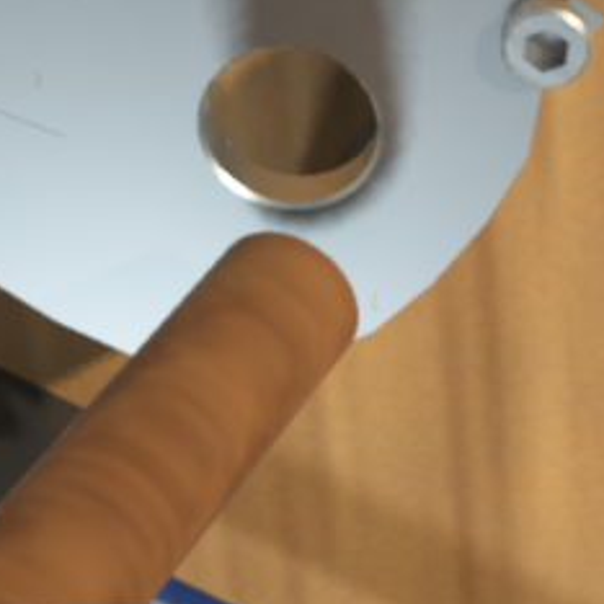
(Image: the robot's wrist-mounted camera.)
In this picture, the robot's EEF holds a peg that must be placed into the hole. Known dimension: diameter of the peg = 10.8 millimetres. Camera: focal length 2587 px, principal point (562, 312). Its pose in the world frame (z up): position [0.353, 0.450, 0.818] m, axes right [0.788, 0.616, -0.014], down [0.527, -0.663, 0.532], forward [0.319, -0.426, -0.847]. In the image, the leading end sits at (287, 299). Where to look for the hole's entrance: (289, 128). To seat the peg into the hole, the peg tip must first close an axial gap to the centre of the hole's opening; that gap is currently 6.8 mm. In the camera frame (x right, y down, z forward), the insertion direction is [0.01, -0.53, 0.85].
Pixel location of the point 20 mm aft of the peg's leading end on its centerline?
(151, 462)

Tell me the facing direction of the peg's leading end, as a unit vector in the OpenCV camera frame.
[0.35, -0.52, 0.78]

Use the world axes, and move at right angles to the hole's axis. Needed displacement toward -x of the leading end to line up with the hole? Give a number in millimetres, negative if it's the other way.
6

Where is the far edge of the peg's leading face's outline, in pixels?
(277, 358)

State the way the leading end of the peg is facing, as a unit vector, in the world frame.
[0.25, 0.23, -0.94]

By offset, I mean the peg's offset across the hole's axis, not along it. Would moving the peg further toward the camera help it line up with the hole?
Yes

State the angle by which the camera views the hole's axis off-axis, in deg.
29 degrees

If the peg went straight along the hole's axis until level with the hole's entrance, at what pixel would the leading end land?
(297, 248)

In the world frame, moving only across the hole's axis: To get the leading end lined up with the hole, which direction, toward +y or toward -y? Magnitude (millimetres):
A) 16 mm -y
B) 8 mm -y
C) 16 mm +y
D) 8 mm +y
D

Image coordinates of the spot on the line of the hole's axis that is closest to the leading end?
(279, 176)

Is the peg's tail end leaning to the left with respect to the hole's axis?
Yes

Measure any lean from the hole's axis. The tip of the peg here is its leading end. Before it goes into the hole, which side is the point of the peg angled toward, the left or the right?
It's angled toward the right.

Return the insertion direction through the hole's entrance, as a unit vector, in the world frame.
[0.00, 0.00, -1.00]

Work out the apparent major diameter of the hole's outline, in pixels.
176 px

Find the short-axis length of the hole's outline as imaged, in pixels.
153 px

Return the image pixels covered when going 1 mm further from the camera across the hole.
12.7

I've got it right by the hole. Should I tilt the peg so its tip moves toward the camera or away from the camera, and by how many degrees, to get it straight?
Tip away from the camera, 6°

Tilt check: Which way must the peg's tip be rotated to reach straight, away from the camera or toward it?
The tip must be rotated 6° away from the camera.

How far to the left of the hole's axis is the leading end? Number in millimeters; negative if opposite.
-2

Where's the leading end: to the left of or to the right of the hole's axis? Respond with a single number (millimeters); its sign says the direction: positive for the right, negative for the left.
2

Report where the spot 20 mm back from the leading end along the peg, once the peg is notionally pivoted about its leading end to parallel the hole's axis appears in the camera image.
(254, 467)
